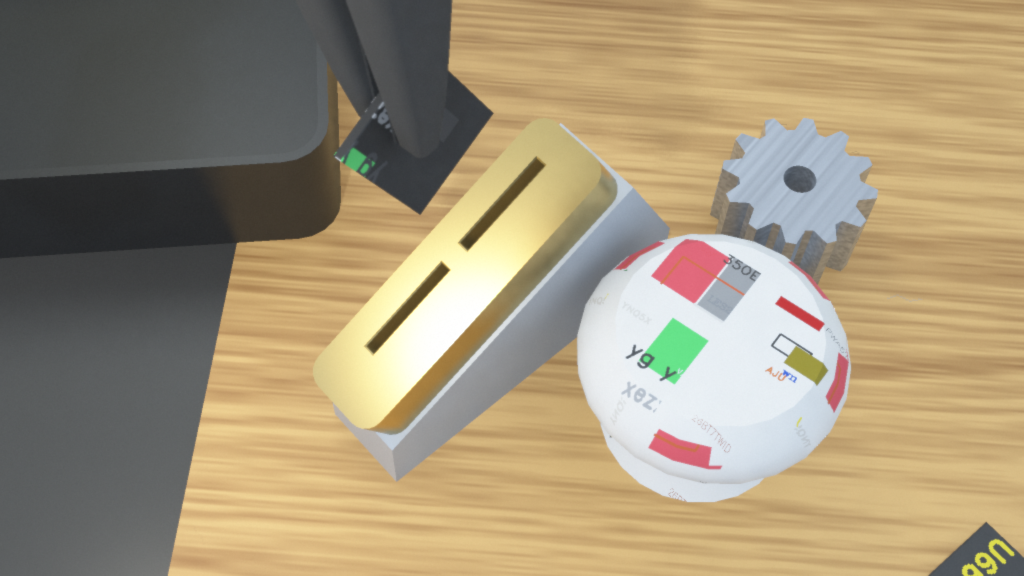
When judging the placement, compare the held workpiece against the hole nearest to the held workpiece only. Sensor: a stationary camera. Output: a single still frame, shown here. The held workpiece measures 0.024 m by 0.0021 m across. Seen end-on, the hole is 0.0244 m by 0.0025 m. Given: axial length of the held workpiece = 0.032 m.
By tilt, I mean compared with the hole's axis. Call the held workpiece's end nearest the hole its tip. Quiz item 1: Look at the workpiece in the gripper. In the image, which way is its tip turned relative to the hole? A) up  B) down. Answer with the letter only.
B
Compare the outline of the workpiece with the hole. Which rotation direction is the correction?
Clockwise
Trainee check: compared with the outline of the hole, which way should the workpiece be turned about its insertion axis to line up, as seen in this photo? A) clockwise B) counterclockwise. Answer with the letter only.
A
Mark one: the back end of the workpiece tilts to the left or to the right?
left
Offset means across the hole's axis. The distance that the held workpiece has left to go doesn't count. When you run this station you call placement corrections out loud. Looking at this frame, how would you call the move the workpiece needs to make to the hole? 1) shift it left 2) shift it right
1
